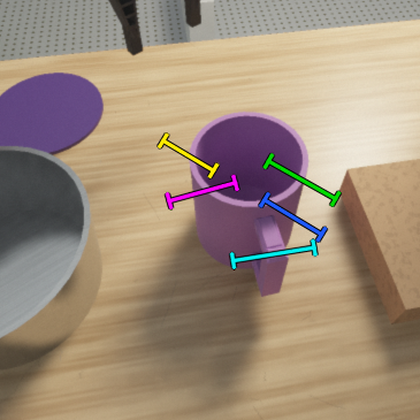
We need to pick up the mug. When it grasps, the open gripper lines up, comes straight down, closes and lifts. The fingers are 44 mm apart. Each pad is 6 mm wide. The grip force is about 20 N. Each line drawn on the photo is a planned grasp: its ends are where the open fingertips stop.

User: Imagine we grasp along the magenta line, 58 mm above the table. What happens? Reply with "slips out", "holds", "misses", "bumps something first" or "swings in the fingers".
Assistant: holds
